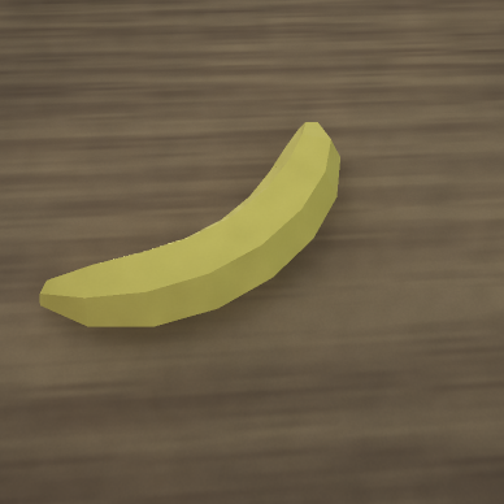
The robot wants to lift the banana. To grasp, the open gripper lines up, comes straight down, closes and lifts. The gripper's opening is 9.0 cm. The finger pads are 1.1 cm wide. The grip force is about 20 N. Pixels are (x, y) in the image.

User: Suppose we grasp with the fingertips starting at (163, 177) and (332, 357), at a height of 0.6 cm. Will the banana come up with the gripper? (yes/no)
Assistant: yes
